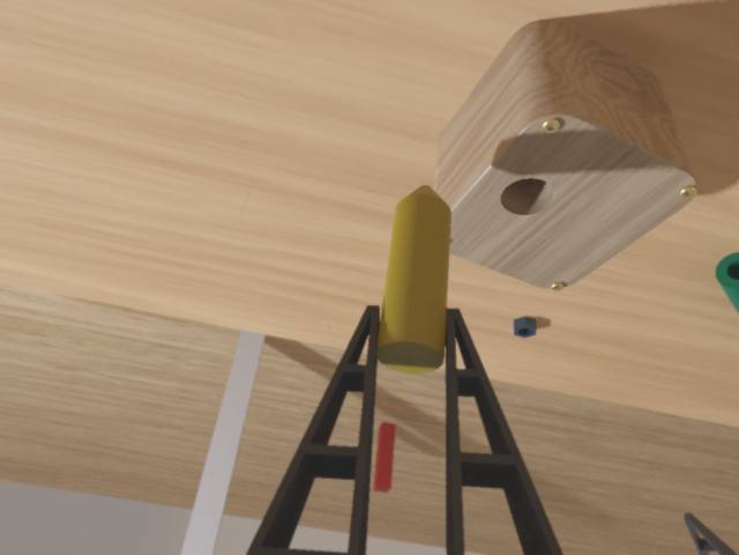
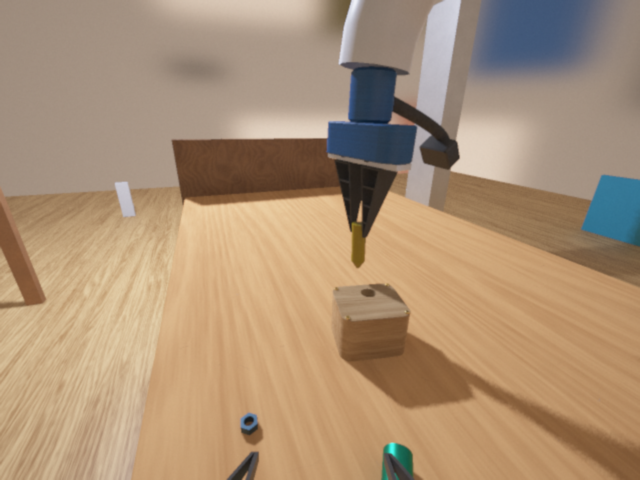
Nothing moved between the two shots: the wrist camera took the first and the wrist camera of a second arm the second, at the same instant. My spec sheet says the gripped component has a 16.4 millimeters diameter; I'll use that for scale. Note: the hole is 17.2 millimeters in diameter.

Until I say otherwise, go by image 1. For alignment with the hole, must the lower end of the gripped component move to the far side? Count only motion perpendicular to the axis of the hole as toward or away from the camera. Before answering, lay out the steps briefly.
Image 1: tip at (425, 189), hole at (527, 197)
Image 2: tip at (357, 267), hole at (368, 292)
Let g be the gap along the axis, d the offset away from image 1's camera, and s the offset to the right in image 1
s ≈ -31.3 mm
In image 1 it looks -6.3 mm out along the axis: 0.72 g + 0.69 d + 0.08 s = -6.3
In image 2 it looks 27.9 mm out along the axis: 0.85 g - 0.44 d - 0.3 s = 27.9
Solving: g = 12.3 mm, d = -18.3 mm
=> yes
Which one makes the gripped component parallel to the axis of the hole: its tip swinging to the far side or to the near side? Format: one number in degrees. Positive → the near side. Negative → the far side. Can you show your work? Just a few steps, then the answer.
Tip at (425, 189)
50 mm back along its center line: (411, 335)
If it were straight, that would be at (417, 334)
The difference has a component of 0.9 px to the far side
At about 2.1 px/mm, that's 0.9 / 2.1 = 0.4 mm
Its tail end leans asin(0.4 / 50) = 0° that way
=> 0
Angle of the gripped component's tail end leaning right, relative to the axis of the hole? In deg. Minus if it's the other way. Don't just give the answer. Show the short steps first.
Tip at (425, 189)
50 mm back along its center line: (411, 335)
If it were straight, that would be at (417, 334)
The difference has a component of 6.1 px left
At about 4.04 px/mm, that's 6.1 / 4.04 = 1.5 mm
Its tail end leans asin(1.5 / 50) = 2° that way, so its tip points right
=> -2
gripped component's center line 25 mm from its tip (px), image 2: (358, 248)
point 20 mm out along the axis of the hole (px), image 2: (369, 277)
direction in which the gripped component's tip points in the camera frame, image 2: [0.02, 0.93, 0.37]
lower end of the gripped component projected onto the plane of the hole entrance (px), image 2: (357, 276)
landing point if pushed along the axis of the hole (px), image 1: (426, 161)
